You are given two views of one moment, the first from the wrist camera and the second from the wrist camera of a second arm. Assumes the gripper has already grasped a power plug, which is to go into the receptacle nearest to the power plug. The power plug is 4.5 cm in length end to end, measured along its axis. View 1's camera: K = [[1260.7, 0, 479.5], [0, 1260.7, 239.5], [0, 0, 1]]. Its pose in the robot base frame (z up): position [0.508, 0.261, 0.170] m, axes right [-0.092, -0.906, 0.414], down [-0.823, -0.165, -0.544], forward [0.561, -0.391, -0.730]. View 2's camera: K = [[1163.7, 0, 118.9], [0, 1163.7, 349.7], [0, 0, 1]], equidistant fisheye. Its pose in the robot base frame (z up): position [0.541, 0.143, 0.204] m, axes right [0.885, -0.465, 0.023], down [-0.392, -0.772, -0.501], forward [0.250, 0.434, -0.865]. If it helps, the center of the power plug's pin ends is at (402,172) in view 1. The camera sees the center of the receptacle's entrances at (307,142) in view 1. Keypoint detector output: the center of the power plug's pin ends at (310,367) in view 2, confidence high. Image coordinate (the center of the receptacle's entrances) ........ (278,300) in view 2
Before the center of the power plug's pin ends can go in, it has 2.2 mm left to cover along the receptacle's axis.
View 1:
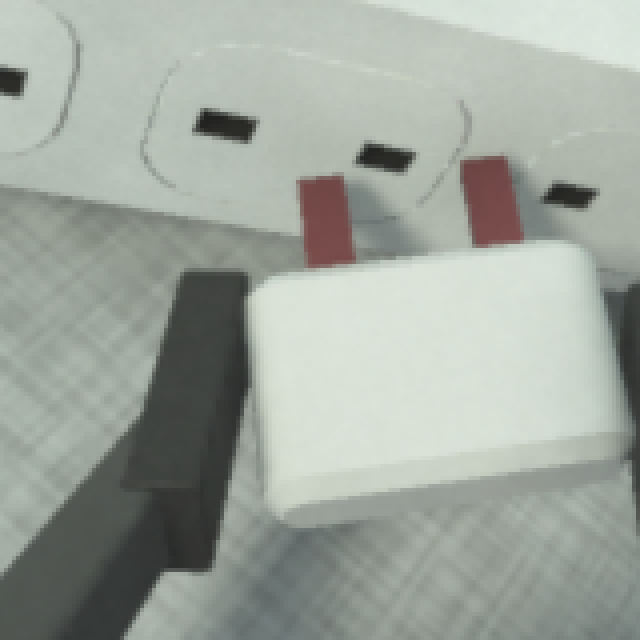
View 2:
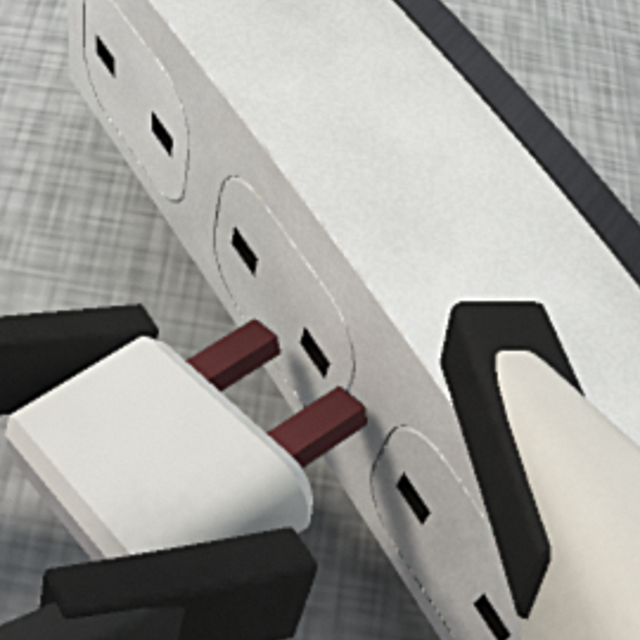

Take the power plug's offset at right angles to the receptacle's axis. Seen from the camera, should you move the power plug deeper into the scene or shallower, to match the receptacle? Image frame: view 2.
Deeper

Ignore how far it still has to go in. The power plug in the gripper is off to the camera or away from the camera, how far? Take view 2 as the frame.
To the camera, 5.7 mm.

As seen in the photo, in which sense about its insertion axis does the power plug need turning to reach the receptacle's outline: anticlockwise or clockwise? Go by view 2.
clockwise

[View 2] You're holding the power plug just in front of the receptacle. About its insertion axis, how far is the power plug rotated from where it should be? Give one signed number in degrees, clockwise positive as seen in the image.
-23°
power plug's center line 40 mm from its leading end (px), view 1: (448,451)
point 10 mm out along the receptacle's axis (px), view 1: (308,203)
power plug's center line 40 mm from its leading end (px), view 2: (98,503)
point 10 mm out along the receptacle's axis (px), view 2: (226,324)
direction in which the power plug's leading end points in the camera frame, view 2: [0.83, -0.50, 0.25]
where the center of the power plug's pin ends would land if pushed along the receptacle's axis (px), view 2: (322,362)
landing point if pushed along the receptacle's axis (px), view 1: (401,159)
